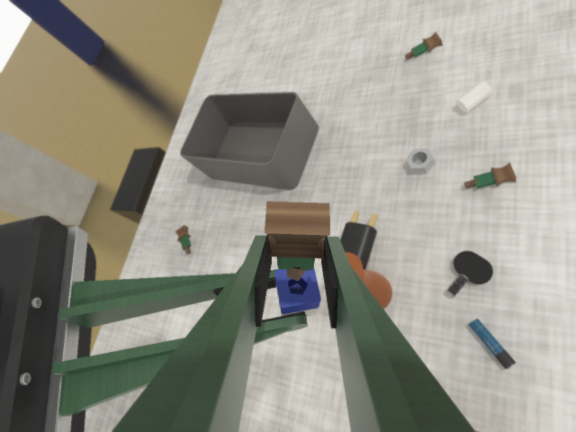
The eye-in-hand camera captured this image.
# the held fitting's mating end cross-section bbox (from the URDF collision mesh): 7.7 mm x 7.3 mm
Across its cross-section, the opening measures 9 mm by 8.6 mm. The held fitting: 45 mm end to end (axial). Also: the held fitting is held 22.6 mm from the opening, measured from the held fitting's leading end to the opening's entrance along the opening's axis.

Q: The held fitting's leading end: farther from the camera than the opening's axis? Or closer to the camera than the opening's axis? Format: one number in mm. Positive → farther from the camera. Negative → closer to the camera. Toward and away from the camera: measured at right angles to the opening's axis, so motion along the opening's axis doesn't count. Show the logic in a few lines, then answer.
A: Leading end at [295, 272], opening at [297, 285]
Gap along the axis ≈ 22.6 mm
Pushed straight in, it lands at [294, 289]
Its miss has a component of 4.6 px closer to the camera
Scale that way ≈ 2.15 px/mm
Offset = 4.6 / 2.15 = 2.1 mm
Answer: -2.1
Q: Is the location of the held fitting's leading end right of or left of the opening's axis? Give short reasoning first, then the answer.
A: Leading end at [295, 272], opening at [297, 285]
Gap along the axis ≈ 22.6 mm
Pushed straight in, it lands at [294, 289]
Its miss has a component of 2.9 px left
Scale that way ≈ 2.22 px/mm
Offset = 2.9 / 2.22 = 1.3 mm
Answer: Left
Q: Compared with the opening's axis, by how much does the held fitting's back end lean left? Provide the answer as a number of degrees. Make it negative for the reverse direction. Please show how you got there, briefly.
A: Leading end at [295, 272]
30 mm back along its center line: [296, 239]
If it were straight, that would be at [296, 239]
The difference has a component of 0.0 px left
At about 3.06 px/mm, that's 0.0 / 3.06 = 0.0 mm
Its back end leans asin(0.0 / 30) = 0° that way
Answer: 0
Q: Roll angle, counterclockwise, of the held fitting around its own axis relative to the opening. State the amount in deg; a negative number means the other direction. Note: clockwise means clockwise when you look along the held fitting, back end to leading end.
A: -12
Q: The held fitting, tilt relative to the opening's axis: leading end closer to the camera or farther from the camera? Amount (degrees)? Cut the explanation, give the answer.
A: 0°
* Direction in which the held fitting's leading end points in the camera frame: [0.01, 0.48, 0.87]
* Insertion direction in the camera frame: [0.01, 0.48, 0.87]
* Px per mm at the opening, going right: 2.2
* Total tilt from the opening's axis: 0°
